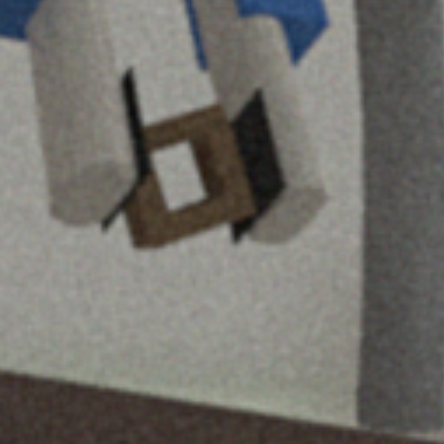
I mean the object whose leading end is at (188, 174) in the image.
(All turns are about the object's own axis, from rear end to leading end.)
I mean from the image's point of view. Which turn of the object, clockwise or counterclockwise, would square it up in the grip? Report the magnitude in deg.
Clockwise, 23.4°
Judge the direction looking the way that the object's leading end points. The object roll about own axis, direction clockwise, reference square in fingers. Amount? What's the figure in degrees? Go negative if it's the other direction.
23.4
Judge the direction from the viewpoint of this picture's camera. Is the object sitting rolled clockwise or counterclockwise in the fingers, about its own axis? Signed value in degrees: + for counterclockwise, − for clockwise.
23.4
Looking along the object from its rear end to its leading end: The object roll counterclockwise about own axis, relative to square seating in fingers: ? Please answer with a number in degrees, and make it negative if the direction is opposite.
-23.4
